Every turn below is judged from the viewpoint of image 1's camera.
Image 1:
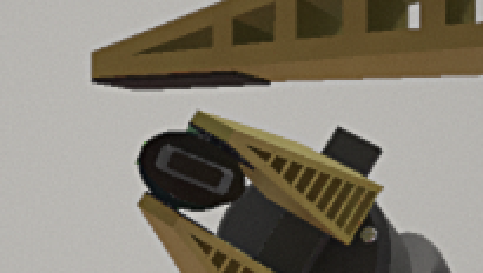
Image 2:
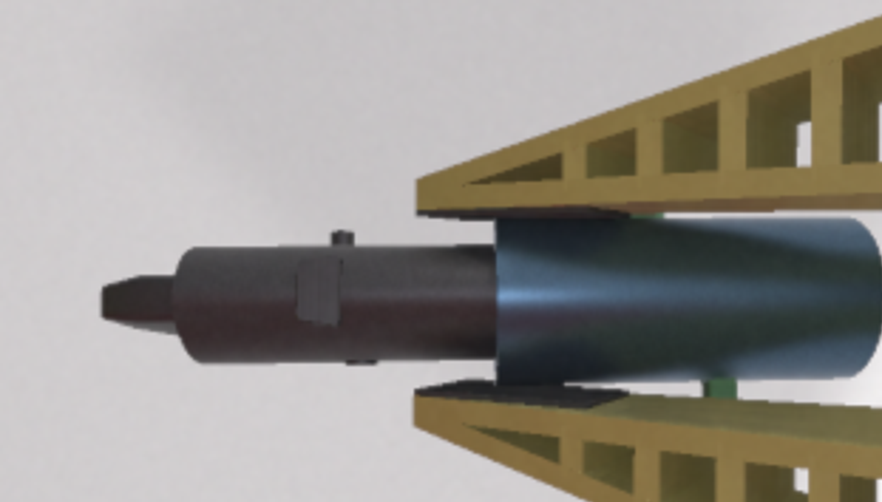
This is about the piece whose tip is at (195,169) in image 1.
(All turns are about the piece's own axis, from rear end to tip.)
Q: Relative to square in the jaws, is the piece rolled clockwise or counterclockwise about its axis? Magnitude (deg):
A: 10° counterclockwise
